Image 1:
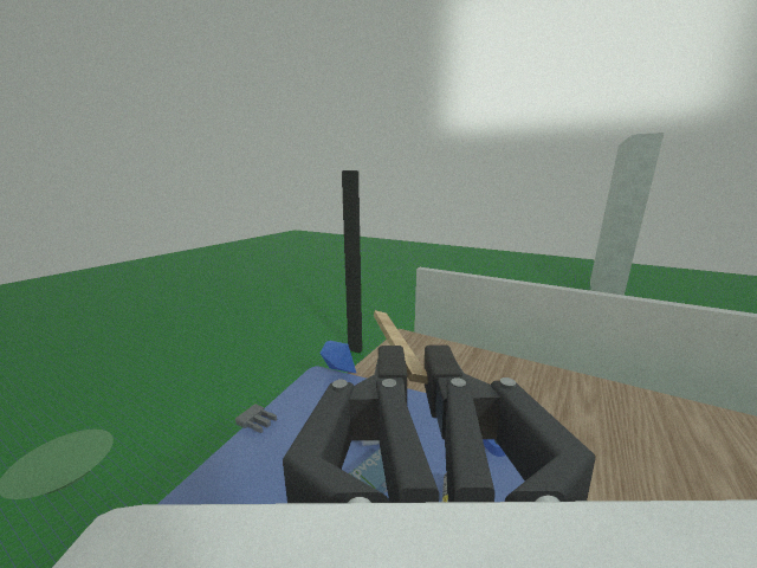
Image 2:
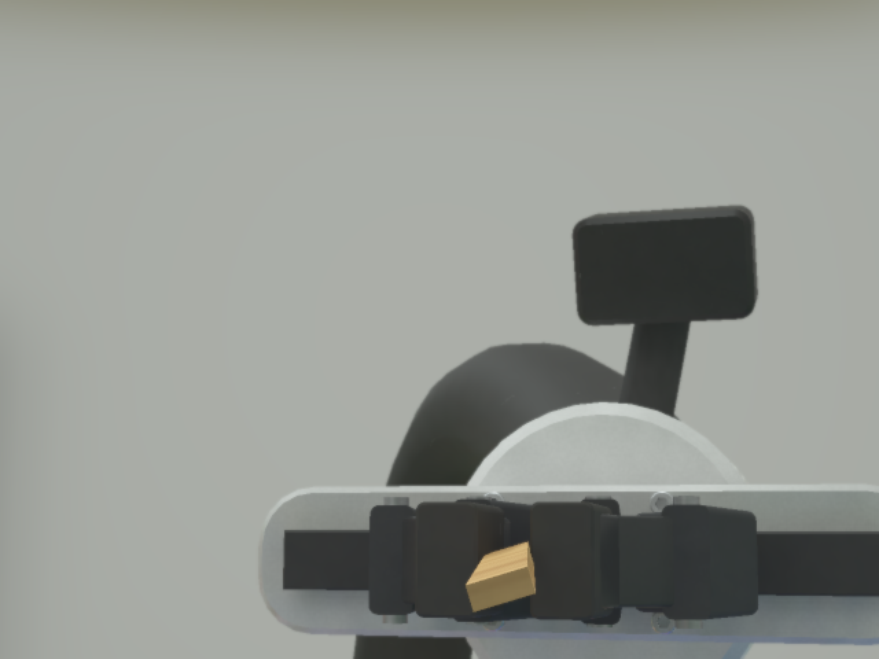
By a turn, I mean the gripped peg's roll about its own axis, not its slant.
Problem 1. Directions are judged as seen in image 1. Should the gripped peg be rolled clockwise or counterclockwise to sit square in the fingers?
counterclockwise
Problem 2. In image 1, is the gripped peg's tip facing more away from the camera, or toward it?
away
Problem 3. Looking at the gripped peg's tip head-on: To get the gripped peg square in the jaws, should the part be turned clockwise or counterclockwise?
clockwise
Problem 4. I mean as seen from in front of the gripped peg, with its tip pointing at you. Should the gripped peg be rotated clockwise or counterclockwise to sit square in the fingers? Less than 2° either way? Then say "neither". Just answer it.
clockwise
